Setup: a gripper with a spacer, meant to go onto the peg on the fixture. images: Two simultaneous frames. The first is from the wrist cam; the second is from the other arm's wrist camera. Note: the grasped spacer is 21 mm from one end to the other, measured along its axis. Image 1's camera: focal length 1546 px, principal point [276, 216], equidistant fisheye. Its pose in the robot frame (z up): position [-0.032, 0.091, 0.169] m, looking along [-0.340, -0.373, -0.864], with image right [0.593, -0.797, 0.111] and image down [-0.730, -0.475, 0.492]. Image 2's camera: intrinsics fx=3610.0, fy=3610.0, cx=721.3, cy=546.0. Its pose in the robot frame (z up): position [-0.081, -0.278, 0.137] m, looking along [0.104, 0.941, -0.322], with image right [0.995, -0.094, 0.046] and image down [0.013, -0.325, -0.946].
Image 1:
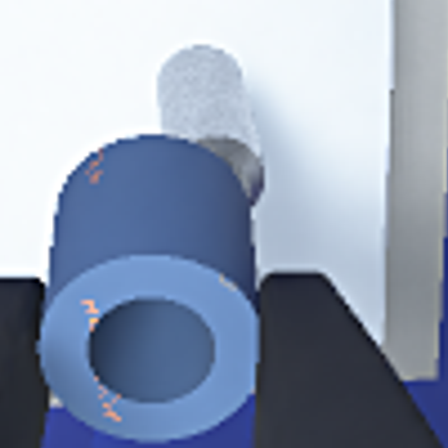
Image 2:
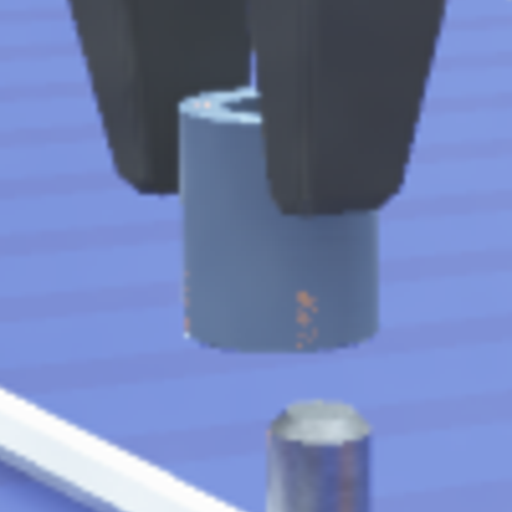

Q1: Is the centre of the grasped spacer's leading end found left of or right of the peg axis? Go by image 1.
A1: Left
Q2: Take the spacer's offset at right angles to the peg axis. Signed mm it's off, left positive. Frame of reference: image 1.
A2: 6.3 mm
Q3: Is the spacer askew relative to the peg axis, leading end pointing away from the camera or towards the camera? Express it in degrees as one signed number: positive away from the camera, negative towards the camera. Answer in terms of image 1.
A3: 0
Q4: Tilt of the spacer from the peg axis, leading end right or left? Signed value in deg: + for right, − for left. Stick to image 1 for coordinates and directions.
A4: 3
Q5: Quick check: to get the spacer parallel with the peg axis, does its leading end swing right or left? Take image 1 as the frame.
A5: Left
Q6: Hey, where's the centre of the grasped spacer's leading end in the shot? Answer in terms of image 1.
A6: [152, 221]
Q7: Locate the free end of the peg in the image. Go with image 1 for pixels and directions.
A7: [216, 188]
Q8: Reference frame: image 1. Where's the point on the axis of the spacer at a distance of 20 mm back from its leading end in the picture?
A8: [151, 343]
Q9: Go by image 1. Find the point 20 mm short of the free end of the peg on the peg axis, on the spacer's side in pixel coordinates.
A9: [235, 302]
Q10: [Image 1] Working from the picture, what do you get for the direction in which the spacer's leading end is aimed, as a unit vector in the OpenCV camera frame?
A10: [-0.06, -0.49, 0.87]
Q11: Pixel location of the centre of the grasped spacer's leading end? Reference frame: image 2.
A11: [282, 331]
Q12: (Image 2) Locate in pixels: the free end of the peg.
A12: [320, 410]
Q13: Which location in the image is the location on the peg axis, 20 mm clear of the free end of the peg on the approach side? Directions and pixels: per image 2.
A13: [322, 198]
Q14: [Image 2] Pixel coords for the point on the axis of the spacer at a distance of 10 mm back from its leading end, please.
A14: [280, 225]
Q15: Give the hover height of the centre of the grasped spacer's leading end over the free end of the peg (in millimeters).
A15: 6.0 mm
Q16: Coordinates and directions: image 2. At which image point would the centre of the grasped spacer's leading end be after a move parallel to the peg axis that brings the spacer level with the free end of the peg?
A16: [281, 393]
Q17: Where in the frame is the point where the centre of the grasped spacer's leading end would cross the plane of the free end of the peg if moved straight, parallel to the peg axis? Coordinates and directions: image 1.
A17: [150, 190]
